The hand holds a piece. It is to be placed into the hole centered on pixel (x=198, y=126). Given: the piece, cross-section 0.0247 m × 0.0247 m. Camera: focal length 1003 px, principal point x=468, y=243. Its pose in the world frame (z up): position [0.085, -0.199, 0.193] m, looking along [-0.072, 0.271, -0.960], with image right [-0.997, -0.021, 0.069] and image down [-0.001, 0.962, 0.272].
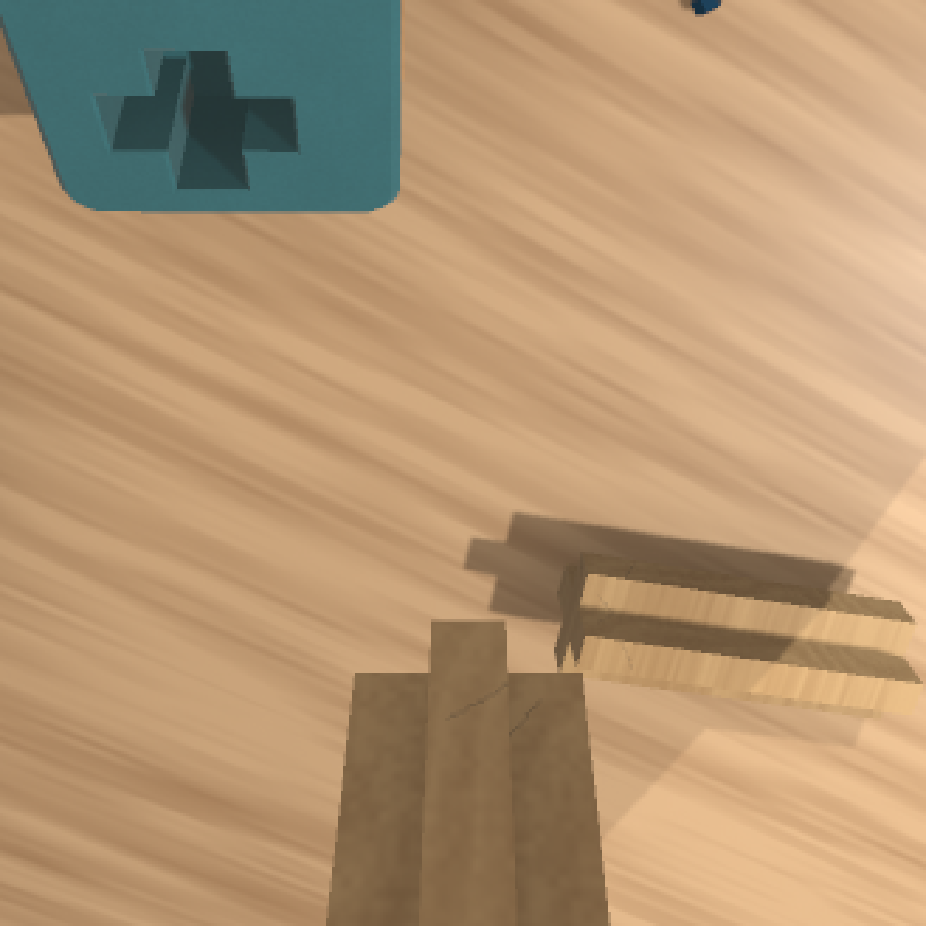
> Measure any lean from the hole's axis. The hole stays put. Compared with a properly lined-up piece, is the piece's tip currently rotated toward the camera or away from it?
The tip is rotated 19° away from the camera.

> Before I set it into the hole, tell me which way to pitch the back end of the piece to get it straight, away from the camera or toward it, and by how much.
Away from the camera by 19°

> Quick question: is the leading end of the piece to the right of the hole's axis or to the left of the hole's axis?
Right

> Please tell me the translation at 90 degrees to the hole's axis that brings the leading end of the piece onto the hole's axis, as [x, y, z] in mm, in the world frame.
[37.5, -8.6, 5.9]

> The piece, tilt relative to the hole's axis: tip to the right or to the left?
Right

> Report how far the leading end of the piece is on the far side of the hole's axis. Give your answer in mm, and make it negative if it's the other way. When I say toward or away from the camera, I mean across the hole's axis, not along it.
+6.8

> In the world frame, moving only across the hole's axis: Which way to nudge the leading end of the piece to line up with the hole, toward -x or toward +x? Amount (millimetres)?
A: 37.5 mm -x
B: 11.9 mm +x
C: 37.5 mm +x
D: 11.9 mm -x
C

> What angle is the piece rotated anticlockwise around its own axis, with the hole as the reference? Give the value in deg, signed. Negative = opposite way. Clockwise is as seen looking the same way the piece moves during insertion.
+3

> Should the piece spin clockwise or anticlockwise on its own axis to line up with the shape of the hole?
Clockwise
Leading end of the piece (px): x=468, y=695
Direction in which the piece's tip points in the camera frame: [0.00, -0.51, 0.86]
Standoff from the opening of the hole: 78.8 mm
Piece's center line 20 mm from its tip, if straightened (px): x=477, y=911
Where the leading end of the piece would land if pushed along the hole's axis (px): x=446, y=176
